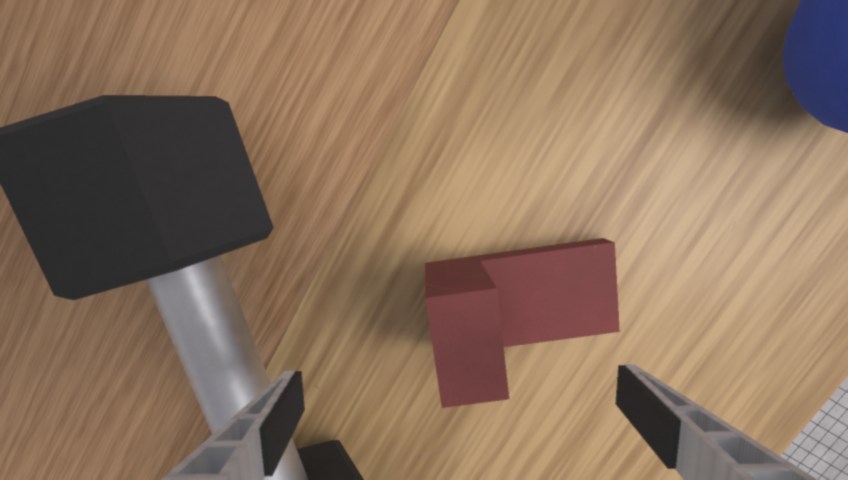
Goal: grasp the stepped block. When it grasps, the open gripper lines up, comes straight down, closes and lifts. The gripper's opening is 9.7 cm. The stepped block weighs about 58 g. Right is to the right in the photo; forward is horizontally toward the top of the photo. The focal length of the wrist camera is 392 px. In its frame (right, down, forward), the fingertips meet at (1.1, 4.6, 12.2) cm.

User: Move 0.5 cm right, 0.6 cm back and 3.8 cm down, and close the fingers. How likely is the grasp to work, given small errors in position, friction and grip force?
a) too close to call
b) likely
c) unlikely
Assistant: b
